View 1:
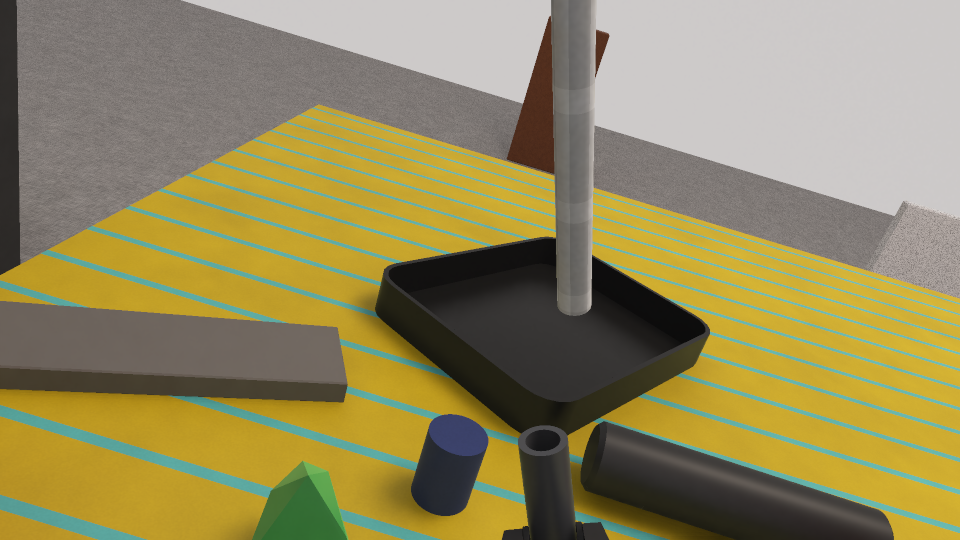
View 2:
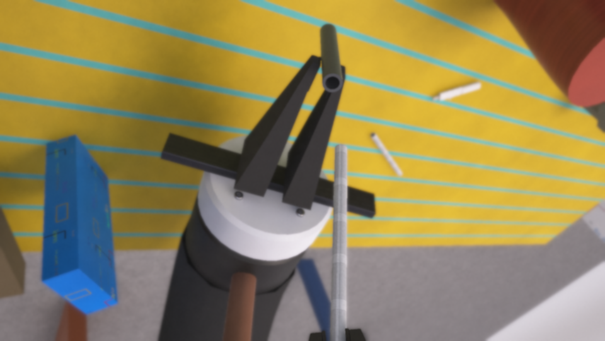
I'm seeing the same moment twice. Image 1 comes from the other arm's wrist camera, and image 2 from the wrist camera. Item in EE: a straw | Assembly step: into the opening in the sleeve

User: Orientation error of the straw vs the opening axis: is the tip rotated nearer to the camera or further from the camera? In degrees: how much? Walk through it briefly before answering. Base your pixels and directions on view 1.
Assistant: If it were straight, the straw would be seen about 64° from end-on
It's seen about 50° from end-on
Its tail end leans 64 - 50 = 14° nearer to the camera, so its tip points further from the camera
So: further, 14°
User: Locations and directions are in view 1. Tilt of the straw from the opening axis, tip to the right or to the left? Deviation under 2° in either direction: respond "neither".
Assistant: left
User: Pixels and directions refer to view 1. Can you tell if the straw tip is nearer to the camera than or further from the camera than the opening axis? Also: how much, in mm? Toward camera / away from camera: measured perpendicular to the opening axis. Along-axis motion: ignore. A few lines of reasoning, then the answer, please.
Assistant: View 1: tip at (574, 304), opening at (542, 440)
View 2: tip at (341, 148), opening at (332, 83)
Let g be the gap along the axis, d the offset away from view 1's camera, and s the offset to the right in view 1
s ≈ 6.4 mm
In view 1 it looks 17.0 mm out along the axis: 0.81 g + 0.59 d - 0.02 s = 17.0
In view 2 it looks 23.0 mm out along the axis: 0.47 g - 0.77 d + 0.43 s = 23.0
Solving: g = 27.9 mm, d = -9.3 mm
So: nearer, 9.3 mm
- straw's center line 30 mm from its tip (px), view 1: (573, 89)
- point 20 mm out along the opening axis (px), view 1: (530, 329)
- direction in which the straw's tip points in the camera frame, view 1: [0.08, 0.79, 0.60]
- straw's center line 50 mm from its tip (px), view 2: (338, 282)
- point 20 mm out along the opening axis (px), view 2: (334, 109)
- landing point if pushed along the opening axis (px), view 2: (337, 107)
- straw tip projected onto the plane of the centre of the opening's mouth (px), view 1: (588, 475)
